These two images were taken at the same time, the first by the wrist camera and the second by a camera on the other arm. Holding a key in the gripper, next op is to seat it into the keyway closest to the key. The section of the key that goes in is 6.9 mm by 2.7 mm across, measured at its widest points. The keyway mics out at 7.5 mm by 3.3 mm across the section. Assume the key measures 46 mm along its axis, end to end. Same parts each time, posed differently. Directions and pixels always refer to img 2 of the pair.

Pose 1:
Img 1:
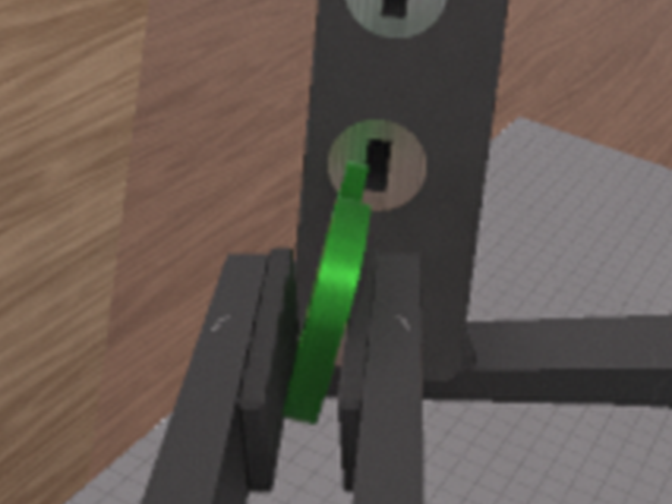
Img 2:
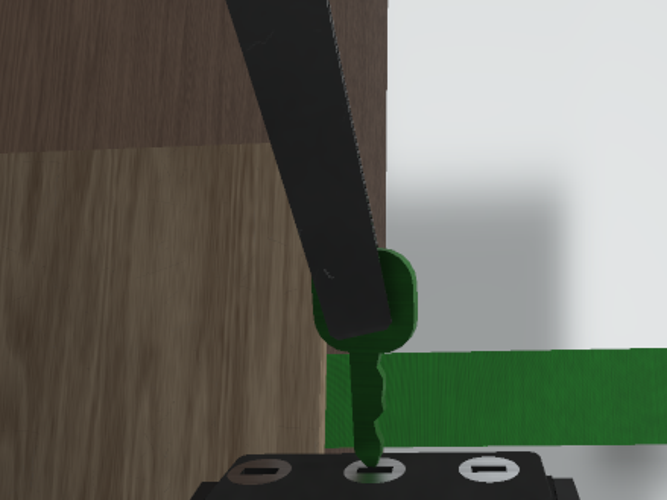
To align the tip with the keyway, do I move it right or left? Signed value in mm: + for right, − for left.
0
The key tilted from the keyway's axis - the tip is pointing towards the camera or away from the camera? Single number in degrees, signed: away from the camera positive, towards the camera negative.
0
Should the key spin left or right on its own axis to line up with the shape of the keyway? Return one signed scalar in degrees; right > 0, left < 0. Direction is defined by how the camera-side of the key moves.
9
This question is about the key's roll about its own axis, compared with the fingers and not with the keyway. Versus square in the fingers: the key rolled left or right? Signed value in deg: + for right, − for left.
-16
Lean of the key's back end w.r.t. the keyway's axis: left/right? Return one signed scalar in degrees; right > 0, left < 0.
0
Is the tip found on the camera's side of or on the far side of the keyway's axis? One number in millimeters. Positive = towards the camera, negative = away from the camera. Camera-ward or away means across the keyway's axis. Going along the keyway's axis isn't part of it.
-3
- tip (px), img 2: [372, 464]
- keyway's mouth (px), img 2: [374, 470]

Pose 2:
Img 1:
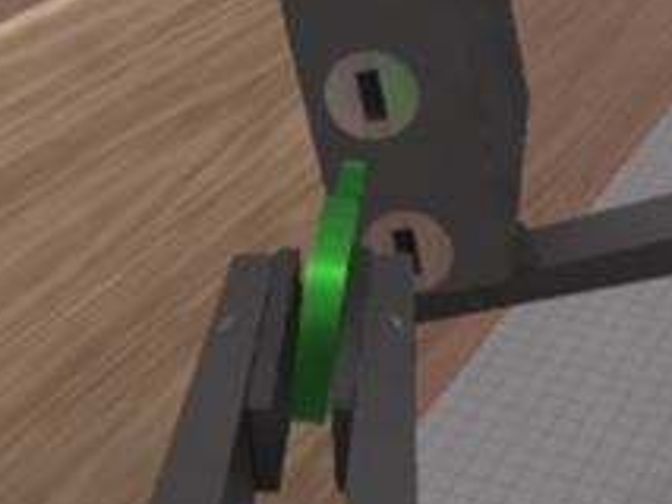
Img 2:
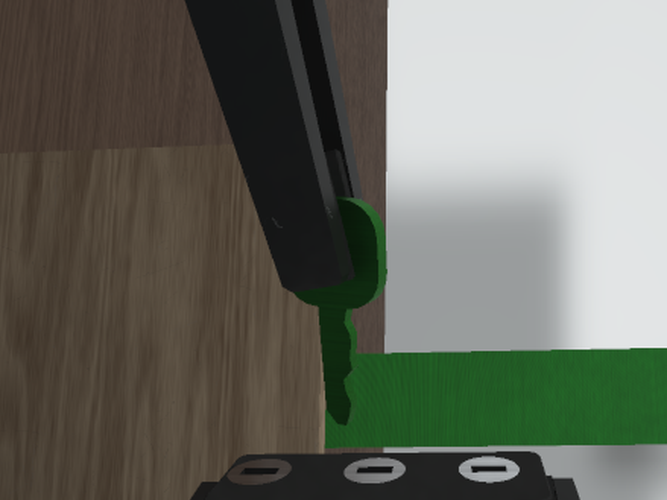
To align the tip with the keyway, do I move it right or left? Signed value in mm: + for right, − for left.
6
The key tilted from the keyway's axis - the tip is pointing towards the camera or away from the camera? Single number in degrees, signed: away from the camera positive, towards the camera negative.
5
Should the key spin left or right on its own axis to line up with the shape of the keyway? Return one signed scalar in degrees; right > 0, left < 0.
19
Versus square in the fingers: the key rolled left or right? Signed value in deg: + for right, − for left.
-9
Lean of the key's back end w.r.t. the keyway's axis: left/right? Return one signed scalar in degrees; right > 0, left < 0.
-1
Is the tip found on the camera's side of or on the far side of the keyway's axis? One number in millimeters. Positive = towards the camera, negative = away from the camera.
-3
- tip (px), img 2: [345, 422]
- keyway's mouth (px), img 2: [374, 470]

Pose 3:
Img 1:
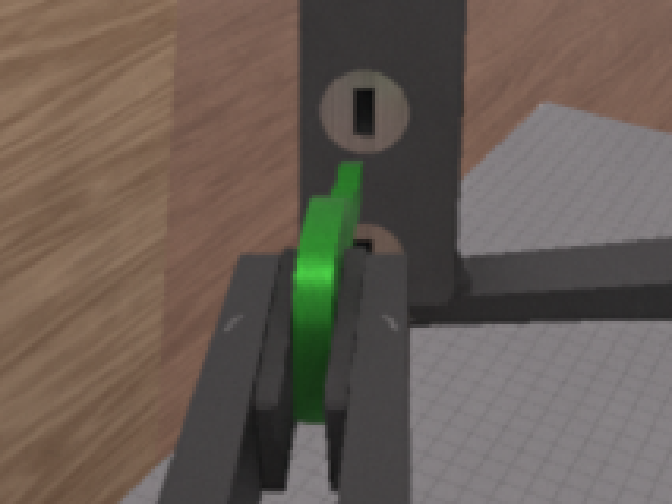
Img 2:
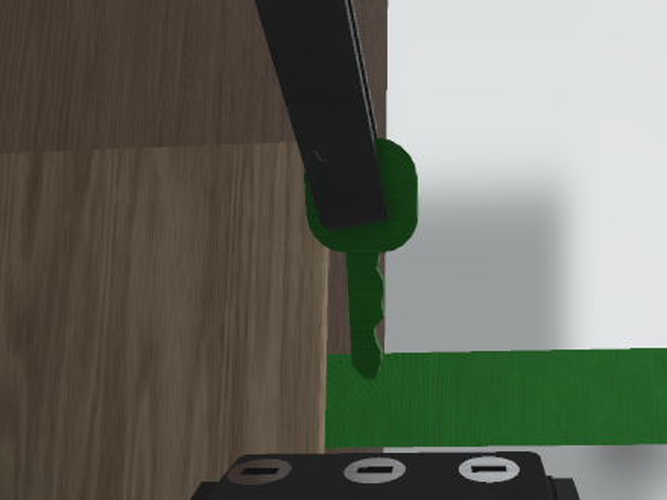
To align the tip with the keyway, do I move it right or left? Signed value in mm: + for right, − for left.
0
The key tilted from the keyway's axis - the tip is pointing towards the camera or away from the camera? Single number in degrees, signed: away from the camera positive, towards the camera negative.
0
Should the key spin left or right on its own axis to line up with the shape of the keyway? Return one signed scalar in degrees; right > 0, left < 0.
0
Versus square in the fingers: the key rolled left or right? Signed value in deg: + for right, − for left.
-2
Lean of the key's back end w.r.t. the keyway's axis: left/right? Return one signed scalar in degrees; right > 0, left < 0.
0
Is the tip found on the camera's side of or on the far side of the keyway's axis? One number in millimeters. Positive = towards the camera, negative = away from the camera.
0
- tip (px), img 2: [370, 377]
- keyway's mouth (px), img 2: [374, 470]
